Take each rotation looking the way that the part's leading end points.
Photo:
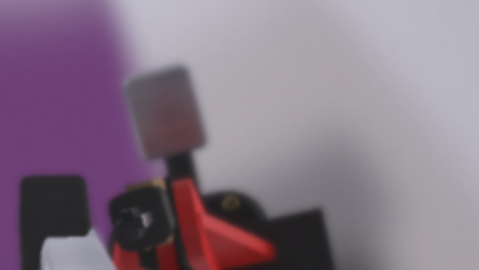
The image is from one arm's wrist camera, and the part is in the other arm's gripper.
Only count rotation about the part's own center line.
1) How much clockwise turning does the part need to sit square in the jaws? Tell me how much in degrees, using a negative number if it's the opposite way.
-4
